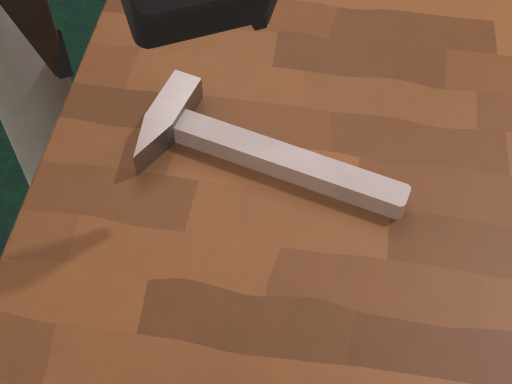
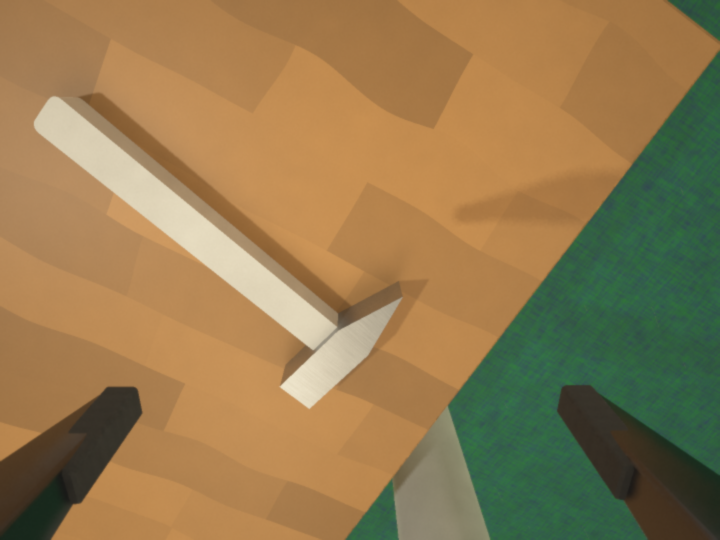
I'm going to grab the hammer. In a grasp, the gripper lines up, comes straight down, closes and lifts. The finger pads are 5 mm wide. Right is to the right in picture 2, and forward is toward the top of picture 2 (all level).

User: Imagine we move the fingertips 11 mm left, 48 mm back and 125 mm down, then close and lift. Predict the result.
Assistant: It's held firmly, and lifts cleanly.

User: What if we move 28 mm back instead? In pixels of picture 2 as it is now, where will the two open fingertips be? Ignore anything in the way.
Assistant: (161, 493) and (540, 490)

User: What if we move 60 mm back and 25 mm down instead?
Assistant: (207, 503) and (496, 501)
